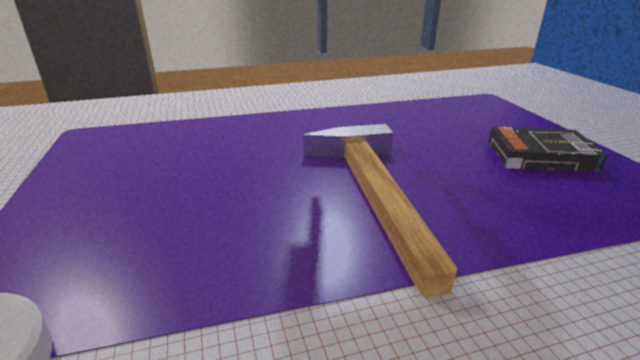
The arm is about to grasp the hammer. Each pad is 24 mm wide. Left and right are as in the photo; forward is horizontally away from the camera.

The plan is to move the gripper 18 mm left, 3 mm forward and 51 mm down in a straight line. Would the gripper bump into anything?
No
